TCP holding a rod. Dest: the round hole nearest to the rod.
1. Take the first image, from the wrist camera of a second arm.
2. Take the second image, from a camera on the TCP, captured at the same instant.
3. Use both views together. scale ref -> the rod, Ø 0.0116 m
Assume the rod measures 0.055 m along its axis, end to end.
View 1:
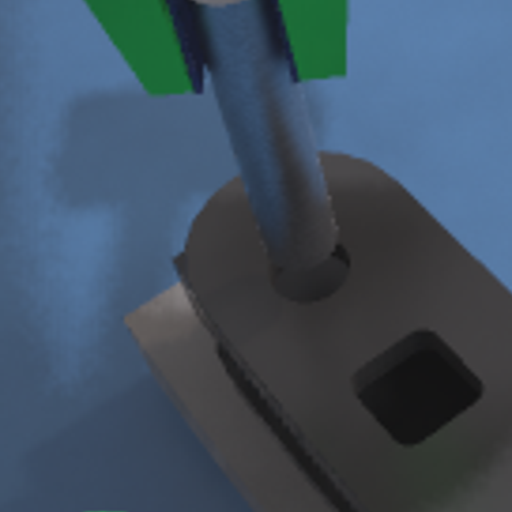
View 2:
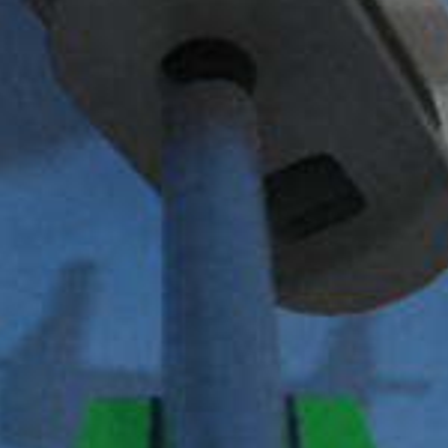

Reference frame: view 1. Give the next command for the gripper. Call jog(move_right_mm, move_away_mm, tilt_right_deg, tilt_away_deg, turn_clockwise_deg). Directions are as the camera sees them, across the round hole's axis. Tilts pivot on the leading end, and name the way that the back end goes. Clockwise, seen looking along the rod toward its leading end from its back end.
jog(0.0, 0.0, 0, 0, 0)
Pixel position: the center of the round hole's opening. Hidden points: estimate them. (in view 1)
(308, 267)
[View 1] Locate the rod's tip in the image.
(300, 239)
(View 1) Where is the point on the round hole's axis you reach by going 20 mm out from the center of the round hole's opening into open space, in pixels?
(286, 190)
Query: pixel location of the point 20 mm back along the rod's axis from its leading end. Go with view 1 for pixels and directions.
(276, 156)
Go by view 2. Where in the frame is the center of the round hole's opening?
(206, 77)
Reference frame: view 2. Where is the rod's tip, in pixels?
(208, 116)
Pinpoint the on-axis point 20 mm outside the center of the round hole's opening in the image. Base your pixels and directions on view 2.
(212, 185)
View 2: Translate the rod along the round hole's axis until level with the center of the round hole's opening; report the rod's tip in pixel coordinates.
(206, 77)
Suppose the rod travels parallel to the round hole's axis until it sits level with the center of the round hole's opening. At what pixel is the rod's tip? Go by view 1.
(308, 267)
